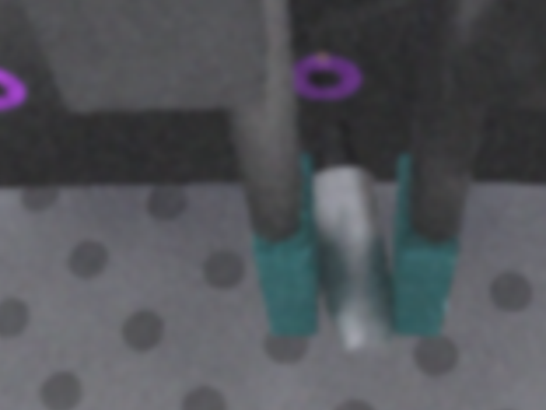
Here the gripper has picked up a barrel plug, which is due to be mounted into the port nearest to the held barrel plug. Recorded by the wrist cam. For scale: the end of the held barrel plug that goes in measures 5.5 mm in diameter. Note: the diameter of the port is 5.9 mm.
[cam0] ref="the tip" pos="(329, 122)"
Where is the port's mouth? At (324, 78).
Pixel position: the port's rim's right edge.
(342, 78)
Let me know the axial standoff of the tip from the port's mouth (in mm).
8.2 mm
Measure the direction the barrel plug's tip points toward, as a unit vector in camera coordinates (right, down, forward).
[-0.15, -0.91, 0.37]
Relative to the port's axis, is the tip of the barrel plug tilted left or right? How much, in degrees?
left, 8.8°
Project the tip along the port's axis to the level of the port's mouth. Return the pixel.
(330, 78)
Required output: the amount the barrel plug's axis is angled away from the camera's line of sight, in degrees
57.7°
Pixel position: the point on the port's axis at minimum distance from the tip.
(323, 121)
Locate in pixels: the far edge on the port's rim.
(324, 89)
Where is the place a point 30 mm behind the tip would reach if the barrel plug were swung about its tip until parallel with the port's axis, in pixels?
(327, 306)
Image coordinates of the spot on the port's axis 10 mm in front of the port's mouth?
(323, 131)
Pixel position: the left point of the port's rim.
(305, 77)
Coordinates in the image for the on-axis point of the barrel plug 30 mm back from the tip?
(360, 305)
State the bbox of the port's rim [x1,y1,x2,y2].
[305, 67, 342, 88]
